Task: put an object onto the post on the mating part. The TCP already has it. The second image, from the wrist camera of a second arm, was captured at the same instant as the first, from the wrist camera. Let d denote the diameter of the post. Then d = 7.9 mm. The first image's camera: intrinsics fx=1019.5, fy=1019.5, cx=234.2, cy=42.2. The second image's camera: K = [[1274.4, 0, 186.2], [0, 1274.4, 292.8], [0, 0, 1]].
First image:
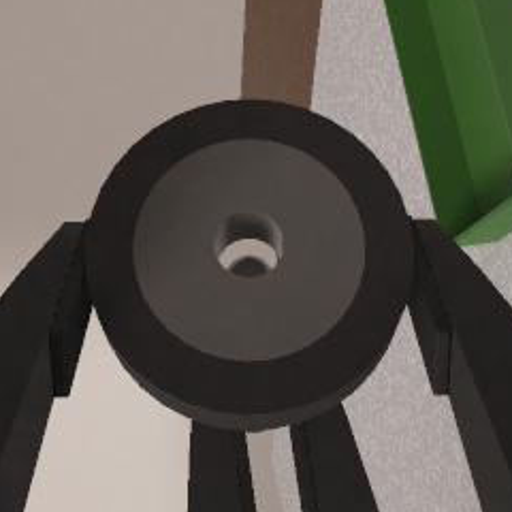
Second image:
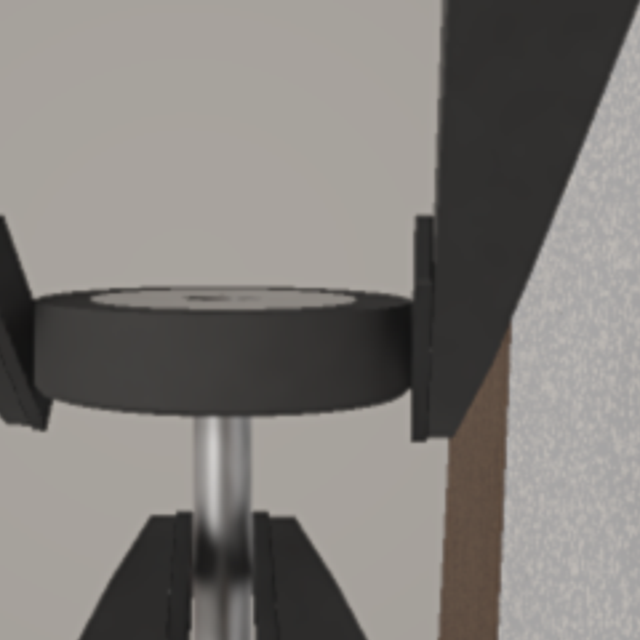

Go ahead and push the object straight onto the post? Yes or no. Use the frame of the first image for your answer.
Yes. It's lined up and straight, so push it straight on.
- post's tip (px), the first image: [249, 276]
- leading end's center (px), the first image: [249, 269]
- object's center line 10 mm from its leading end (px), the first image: [249, 248]
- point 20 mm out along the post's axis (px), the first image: [248, 231]
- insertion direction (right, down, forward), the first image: [0.02, 0.53, 0.85]
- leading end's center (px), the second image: [222, 387]
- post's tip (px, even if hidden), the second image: [222, 405]
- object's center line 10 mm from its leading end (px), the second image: [222, 313]
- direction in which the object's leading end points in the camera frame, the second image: [0.00, 1.00, 0.07]
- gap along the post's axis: 0.0024 m
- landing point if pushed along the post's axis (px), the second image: [222, 405]
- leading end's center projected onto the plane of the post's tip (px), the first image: [249, 274]
